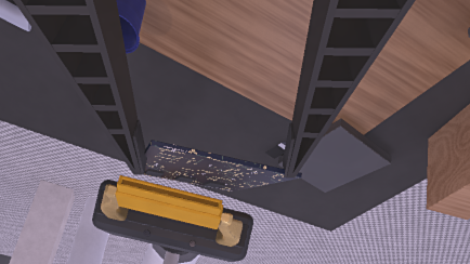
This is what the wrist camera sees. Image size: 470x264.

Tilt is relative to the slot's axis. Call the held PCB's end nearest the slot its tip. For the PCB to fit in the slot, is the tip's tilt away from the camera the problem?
Yes
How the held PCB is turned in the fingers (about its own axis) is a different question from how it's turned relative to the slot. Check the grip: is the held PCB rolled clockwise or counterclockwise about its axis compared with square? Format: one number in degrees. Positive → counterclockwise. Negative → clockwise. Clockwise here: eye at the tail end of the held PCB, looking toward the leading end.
-7.2
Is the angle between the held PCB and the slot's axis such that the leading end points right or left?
left
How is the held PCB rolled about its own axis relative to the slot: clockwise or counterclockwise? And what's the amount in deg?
counterclockwise, 8.0 degrees
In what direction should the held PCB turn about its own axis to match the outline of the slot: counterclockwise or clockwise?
clockwise
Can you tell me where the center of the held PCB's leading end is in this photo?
(185, 181)
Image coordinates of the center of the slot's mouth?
(170, 192)
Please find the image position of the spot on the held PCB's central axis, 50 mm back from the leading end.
(214, 167)
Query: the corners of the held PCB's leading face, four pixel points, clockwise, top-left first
(134, 169), (231, 188), (231, 191), (134, 173)
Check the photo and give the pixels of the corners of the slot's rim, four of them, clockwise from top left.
(122, 178), (218, 202), (217, 206), (121, 182)
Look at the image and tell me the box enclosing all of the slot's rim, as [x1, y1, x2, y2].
[121, 178, 218, 206]
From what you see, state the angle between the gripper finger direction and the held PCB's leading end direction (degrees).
44.6 degrees
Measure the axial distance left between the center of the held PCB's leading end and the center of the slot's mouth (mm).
12 mm
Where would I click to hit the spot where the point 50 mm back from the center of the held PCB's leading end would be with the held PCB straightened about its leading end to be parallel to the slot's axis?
(192, 111)
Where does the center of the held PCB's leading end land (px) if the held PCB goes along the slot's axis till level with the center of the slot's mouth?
(183, 192)
